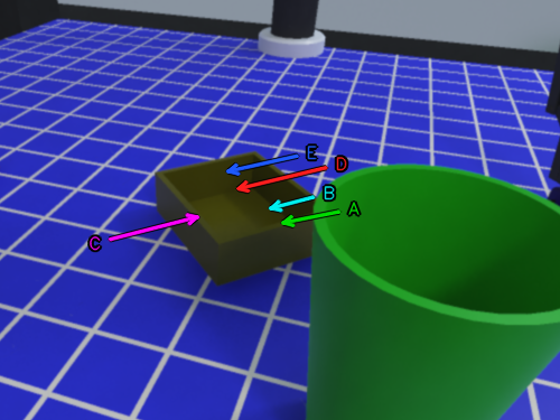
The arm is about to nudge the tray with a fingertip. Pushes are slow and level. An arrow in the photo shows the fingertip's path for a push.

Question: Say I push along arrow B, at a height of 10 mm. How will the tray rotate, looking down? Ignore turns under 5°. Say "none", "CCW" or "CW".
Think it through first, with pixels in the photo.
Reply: The push goes from [313, 197] to [271, 208].
In the photo, it goes mostly left.
The center of mass is at [238, 216].
The push's line passes through the center of mass.
Pushing left, through the center of mass, slides it with almost no turn.
Answer: none
